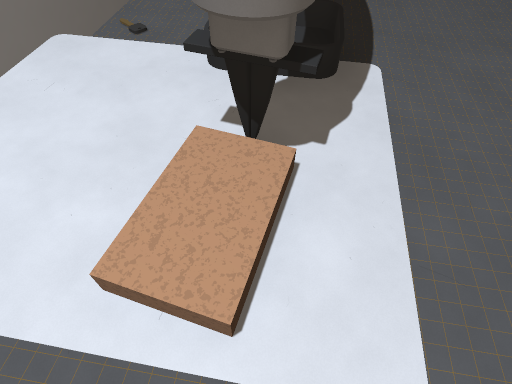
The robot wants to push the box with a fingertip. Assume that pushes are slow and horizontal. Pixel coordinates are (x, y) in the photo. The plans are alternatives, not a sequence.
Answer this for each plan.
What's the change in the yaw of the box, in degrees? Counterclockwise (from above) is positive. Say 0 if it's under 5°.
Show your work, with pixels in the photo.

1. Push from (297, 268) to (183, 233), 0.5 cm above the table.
Center of mass: (211, 210)
Looking along the push, its line passes 1.8 cm left of the center of mass.
Pushing on the left turns it clockwise.
Answer: -29

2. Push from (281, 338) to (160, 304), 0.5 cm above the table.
Center of mass: (211, 210)
Looking along the push, its line passes 6.3 cm left of the center of mass.
Pushing on the left turns it clockwise.
Answer: -27

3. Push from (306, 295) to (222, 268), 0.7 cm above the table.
Center of mass: (211, 210)
Looking along the push, its line passes 3.4 cm left of the center of mass.
Pushing on the left turns it clockwise.
Answer: -14

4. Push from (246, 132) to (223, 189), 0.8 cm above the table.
Center of mass: (211, 210)
Looking along the push, its line passes 0.2 cm left of the center of mass.
That leaves almost no lever to turn it.
Answer: 0

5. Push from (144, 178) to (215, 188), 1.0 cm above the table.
Center of mass: (211, 210)
Looking along the push, its line passes 2.0 cm left of the center of mass.
Pushing on the left turns it clockwise.
Answer: -20

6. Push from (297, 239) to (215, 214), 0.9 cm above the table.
Center of mass: (211, 210)
The line of the push goes through the center of mass.
That leaves almost no lever to turn it.
Answer: 0
